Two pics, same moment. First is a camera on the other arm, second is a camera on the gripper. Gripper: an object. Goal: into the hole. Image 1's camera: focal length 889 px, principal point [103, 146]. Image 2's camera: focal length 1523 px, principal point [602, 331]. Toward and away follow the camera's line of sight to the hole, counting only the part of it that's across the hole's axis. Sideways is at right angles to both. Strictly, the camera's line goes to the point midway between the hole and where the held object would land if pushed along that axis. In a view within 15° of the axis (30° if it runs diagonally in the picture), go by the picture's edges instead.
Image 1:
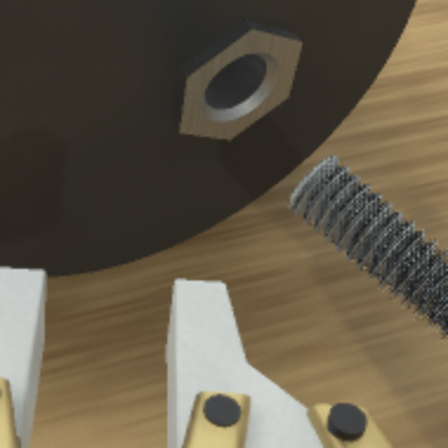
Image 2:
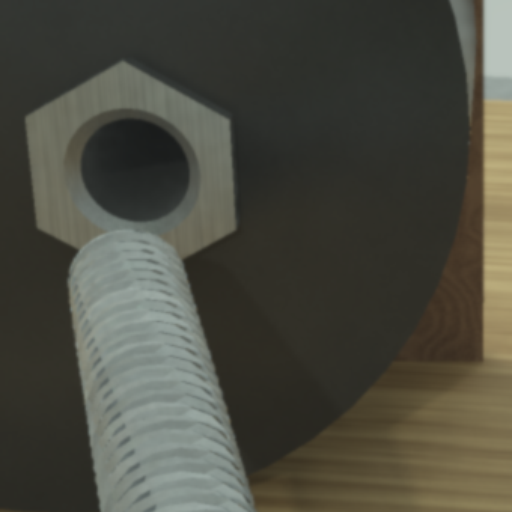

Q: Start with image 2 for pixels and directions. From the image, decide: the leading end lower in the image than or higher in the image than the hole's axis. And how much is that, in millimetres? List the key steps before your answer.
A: Leading end at [126, 278], hole at [132, 174]
Gap along the axis ≈ 25.2 mm
Pushed straight in, it lands at [163, 224]
Its miss has a component of 50.3 px down in the image
Scale that way ≈ 6.28 px/mm
Offset = 50.3 / 6.28 = 8.0 mm
Answer: 8.0 mm lower
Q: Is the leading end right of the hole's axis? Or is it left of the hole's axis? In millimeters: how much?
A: 3.8 mm right
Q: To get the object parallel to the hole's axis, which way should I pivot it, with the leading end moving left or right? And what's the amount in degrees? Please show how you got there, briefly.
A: Leading end at [126, 278]
50 mm back along its center line: [169, 471]
If it were straight, that would be at [22, 431]
The difference has a component of 133.8 px right
At about 9.16 px/mm, that's 133.8 / 9.16 = 14.6 mm
Its rear end leans asin(14.6 / 50) = 17° that way, so its leading end points left
Answer: 17° right
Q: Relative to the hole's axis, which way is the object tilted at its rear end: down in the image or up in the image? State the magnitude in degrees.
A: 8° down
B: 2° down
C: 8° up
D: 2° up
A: A
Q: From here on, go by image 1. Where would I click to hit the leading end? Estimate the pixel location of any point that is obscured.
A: [310, 181]
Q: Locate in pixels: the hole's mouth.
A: [240, 88]
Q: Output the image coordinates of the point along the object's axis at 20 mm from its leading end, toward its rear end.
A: [382, 242]
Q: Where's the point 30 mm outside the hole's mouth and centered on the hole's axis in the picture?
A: [315, 178]
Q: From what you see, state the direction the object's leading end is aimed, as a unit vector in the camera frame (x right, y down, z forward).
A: [-0.67, -0.63, 0.39]
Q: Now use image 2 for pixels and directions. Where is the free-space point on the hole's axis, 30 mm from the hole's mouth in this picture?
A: [82, 234]
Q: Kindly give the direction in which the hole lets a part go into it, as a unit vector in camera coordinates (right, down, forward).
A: [-0.06, -0.37, 0.93]
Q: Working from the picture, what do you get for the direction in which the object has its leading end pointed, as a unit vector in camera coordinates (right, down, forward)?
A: [-0.35, -0.46, 0.81]
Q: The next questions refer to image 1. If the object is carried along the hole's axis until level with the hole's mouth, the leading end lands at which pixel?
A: [250, 107]
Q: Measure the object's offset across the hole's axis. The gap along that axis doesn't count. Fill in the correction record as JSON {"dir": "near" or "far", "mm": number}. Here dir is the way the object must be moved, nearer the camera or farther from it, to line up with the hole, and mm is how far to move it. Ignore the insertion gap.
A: {"dir": "near", "mm": 8.8}
